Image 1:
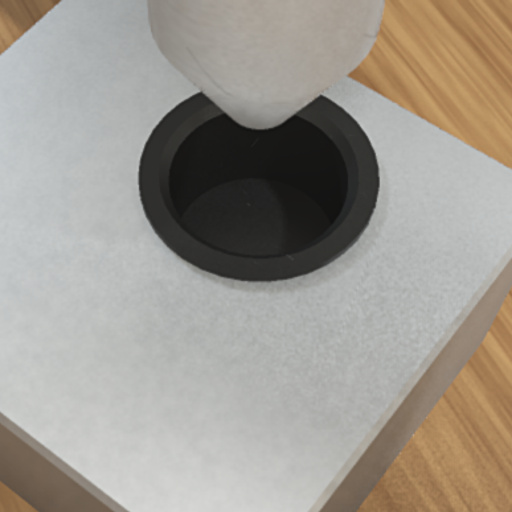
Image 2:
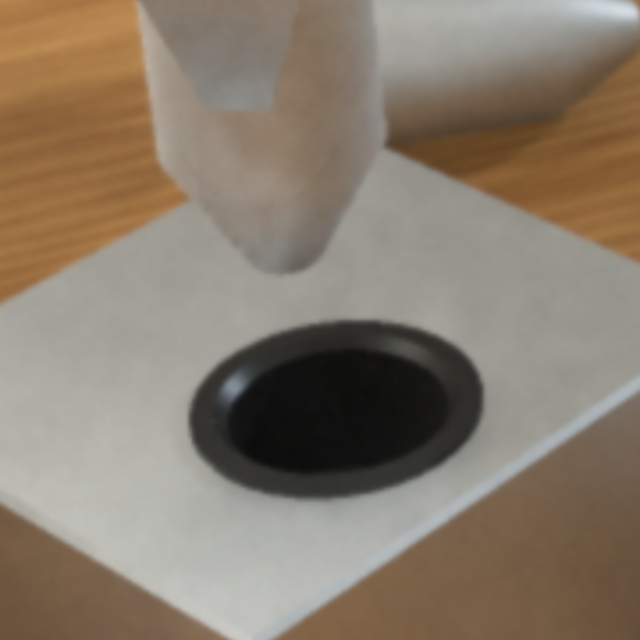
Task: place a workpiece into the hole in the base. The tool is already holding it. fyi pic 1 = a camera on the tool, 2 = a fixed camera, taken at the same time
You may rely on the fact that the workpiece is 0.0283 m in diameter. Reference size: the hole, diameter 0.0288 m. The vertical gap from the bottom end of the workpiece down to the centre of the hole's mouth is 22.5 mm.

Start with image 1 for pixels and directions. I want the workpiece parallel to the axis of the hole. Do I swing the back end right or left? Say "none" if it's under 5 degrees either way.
none

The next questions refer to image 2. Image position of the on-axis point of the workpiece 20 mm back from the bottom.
(269, 119)

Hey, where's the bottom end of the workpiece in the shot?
(285, 254)

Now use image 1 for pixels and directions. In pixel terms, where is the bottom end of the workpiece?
(259, 101)

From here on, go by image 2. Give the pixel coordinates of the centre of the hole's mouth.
(336, 401)

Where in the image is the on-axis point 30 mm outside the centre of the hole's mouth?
(315, 207)

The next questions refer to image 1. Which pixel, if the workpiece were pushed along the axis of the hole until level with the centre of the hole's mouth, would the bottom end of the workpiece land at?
(254, 197)

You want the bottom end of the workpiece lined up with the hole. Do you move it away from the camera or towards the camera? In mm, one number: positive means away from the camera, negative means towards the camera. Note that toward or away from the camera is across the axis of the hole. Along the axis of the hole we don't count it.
4.6

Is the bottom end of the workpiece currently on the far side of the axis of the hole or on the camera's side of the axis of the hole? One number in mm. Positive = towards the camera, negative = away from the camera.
4.6

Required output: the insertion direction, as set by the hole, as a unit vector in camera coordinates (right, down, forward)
[0.02, 0.44, 0.90]

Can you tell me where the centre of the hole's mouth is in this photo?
(258, 173)

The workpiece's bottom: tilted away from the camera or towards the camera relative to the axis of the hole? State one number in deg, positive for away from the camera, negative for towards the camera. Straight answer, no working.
0

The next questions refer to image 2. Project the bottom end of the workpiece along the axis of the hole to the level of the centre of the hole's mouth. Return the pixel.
(302, 398)

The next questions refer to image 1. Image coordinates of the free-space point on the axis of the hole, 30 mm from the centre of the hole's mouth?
(265, 36)
